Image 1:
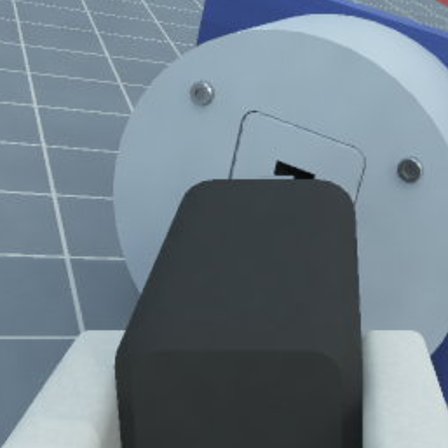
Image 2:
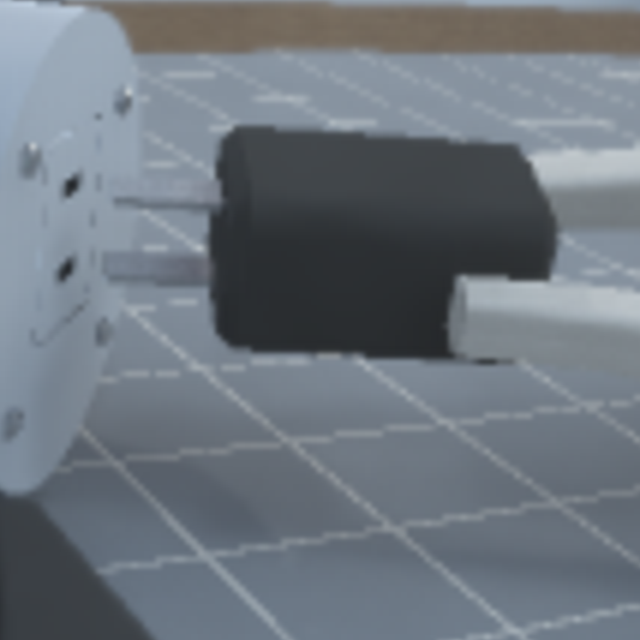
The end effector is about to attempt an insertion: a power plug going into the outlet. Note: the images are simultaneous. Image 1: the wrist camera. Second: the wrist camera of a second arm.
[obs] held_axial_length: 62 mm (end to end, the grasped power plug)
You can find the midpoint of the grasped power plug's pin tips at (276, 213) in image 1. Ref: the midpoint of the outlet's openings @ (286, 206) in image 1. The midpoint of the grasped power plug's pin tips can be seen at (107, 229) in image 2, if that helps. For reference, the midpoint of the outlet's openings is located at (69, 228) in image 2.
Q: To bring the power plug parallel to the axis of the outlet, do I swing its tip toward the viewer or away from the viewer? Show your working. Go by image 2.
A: If it were straight, the power plug would be seen about 74° from end-on
It's seen about 94° from end-on
Its rear end leans 94 - 74 = 20° away from the viewer, so its tip points toward the viewer
=> Away
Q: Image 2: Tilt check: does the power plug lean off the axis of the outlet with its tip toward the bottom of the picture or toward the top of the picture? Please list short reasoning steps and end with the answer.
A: Tip at (107, 229)
50 mm back along its center line: (450, 249)
If it were straight, that would be at (455, 293)
The difference has a component of 43.6 px toward the top of the picture
At about 7.14 px/mm, that's 43.6 / 7.14 = 6.1 mm
Its rear end leans asin(6.1 / 50) = 7° that way, so its tip points toward the bottom of the picture
=> Down
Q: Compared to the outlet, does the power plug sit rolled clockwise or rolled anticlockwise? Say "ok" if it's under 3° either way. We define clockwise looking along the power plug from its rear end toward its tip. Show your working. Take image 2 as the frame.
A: Across its tip, its midline runs from (104, 271) to (111, 185)
Matched to the outlet, that would run from (104, 276) to (111, 181)
So it's rolled about 14° anticlockwise
=> Anticlockwise
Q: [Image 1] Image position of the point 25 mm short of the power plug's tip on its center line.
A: (264, 280)
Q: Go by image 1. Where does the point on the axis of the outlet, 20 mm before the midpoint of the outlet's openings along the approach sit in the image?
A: (236, 243)
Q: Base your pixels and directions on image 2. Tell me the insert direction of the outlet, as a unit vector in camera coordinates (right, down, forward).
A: [-0.92, -0.19, 0.35]
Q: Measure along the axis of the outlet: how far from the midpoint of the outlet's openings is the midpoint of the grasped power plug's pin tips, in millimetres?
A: 5.7 mm
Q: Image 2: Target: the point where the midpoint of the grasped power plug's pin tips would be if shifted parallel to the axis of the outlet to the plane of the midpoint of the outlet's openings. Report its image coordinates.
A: (70, 222)
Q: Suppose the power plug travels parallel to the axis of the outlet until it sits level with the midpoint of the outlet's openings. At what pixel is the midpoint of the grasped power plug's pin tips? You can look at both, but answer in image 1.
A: (288, 203)
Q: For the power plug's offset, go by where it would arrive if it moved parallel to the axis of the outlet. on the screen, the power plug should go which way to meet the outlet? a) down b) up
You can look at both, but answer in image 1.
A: a
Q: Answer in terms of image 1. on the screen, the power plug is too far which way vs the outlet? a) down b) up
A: b
